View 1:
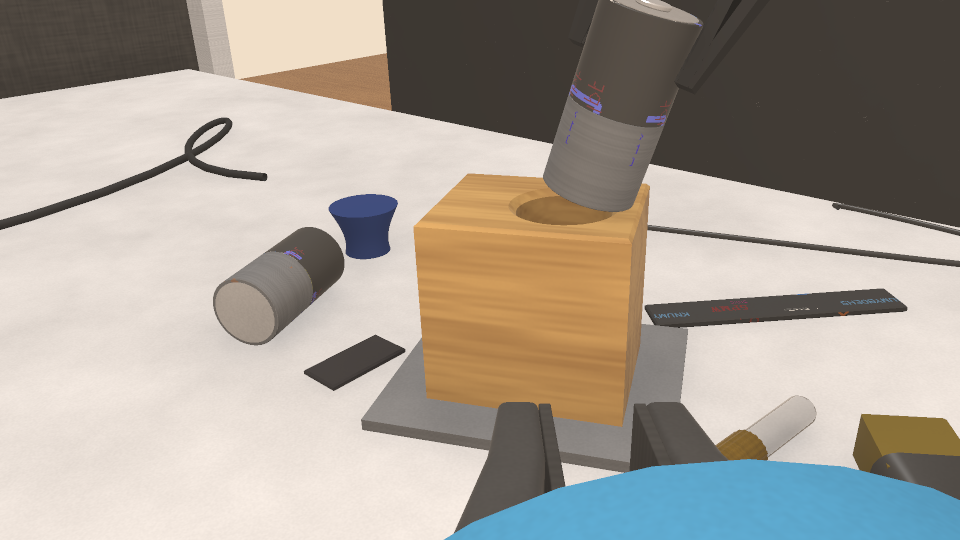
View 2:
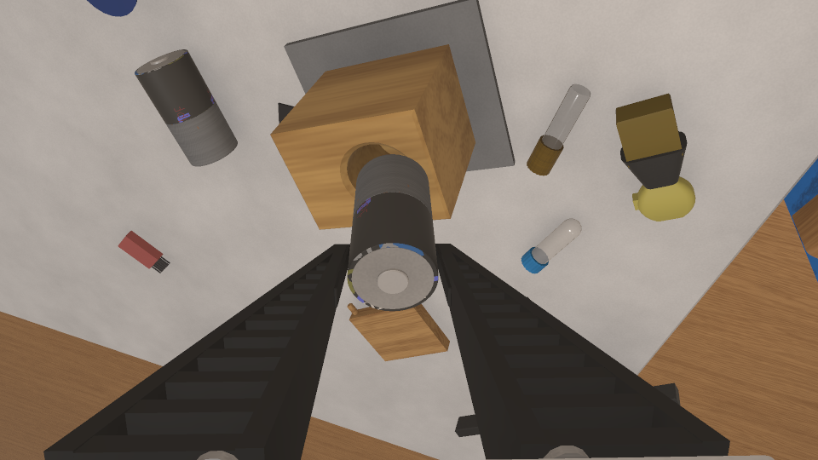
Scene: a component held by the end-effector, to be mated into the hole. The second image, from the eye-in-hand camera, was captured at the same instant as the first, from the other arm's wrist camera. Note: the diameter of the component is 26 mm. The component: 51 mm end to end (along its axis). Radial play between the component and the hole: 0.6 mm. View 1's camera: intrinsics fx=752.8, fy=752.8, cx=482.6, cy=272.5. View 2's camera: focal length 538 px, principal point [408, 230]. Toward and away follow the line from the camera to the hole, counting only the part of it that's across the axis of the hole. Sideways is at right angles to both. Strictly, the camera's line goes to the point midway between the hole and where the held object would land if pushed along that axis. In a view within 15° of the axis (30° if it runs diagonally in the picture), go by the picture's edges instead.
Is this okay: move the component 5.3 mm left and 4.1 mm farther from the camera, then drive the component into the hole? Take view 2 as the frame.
No. Tilt the component's tail end 13 degrees left and 11 degrees farther from the camera, pivoting on its tip. Then make that move, and guide it straight in.
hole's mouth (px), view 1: [564, 205]
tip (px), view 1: [587, 189]
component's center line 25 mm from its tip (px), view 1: [618, 103]
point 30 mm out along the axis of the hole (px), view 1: [565, 97]
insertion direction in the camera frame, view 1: [0.03, 0.91, 0.42]
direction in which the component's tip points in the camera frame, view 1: [-0.25, 0.83, 0.50]
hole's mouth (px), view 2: [379, 178]
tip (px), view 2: [392, 185]
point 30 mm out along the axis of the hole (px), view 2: [352, 230]
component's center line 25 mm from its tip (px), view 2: [392, 227]
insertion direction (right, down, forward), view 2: [0.26, -0.64, 0.72]
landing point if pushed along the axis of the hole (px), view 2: [396, 177]
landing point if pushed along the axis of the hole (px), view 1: [587, 207]
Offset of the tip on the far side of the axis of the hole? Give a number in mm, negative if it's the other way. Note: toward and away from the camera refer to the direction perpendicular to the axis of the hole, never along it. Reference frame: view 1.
-1.5
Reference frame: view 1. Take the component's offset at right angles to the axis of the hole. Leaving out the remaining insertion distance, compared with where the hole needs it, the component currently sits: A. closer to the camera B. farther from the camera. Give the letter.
A
